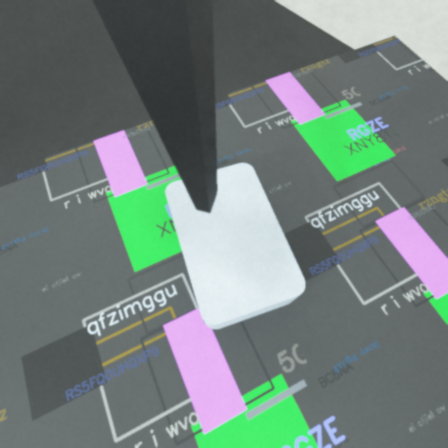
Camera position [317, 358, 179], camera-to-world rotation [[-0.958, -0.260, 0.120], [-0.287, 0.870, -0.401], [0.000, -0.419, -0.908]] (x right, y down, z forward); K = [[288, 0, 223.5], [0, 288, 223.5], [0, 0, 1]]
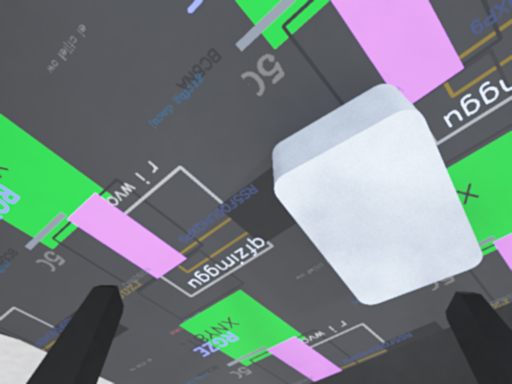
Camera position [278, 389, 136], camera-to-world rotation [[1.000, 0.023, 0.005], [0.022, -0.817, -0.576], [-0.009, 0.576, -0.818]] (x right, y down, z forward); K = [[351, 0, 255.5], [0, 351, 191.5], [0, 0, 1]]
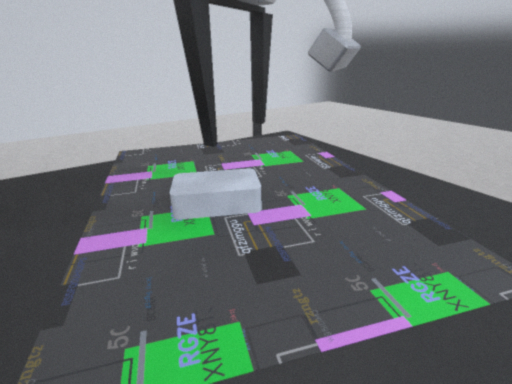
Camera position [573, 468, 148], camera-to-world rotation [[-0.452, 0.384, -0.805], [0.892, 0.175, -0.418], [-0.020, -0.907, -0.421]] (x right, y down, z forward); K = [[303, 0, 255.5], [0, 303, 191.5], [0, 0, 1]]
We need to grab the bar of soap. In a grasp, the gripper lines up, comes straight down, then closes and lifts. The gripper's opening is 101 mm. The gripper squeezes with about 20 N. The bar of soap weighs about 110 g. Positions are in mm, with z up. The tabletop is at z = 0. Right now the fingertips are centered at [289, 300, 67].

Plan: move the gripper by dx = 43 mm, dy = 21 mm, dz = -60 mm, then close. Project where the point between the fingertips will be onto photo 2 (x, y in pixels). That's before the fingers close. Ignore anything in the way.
[384, 148]

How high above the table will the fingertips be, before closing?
7 mm

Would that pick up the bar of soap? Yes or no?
Yes

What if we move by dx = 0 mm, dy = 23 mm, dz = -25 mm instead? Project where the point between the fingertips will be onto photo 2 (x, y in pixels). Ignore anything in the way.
[286, 192]

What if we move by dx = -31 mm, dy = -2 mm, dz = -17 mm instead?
[194, 260]

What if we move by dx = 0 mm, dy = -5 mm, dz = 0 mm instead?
[284, 308]
